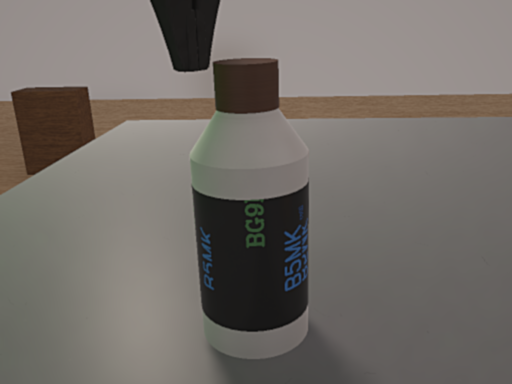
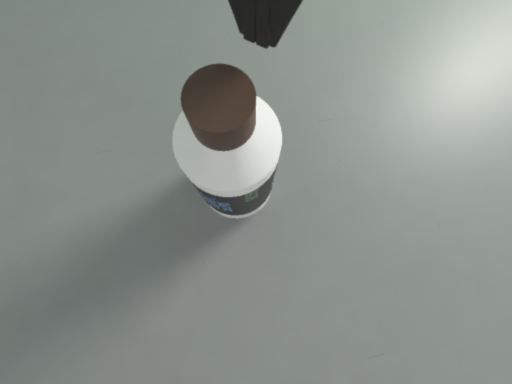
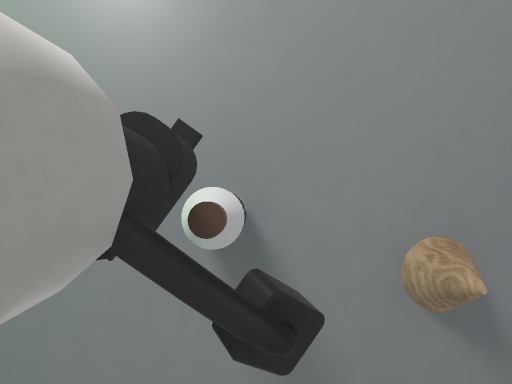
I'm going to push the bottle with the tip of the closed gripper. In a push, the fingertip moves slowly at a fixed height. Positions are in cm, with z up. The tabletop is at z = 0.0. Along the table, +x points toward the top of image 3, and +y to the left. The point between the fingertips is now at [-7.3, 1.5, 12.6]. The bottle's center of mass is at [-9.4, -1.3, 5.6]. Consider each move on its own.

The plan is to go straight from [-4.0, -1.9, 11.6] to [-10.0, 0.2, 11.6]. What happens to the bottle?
It starts to tip over.

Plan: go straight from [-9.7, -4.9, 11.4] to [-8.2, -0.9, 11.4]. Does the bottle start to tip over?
Yes
